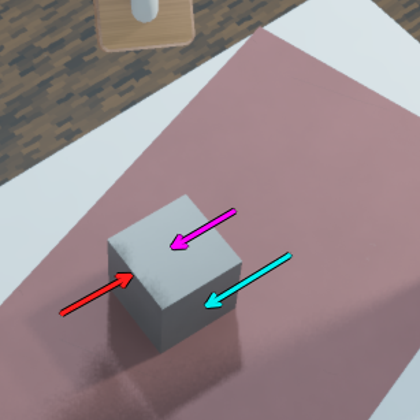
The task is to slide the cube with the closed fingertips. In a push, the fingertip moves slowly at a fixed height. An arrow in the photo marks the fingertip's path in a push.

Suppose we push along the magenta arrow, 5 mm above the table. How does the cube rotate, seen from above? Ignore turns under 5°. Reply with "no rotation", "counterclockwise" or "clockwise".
counterclockwise
